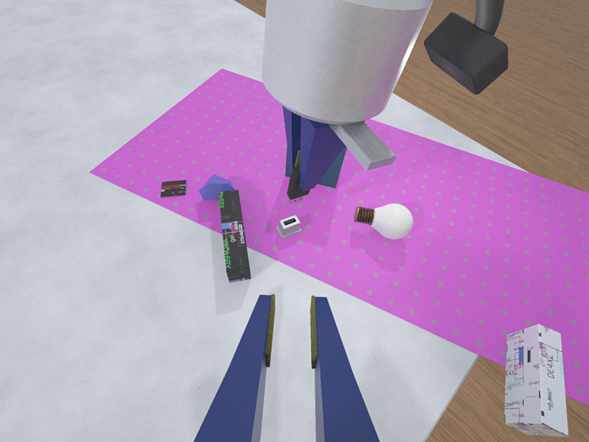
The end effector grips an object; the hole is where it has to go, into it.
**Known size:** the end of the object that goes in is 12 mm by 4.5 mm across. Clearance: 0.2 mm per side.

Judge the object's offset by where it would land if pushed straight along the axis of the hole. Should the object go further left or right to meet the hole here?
left

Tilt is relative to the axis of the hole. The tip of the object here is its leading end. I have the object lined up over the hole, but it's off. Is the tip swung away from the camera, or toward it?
Away from the camera.

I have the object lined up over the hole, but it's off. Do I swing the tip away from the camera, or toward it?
Toward the camera.

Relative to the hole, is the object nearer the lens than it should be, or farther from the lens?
Nearer

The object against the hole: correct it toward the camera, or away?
away

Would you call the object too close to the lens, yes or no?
Yes

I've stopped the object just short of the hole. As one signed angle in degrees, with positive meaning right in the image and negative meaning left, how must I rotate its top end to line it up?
-4.5°
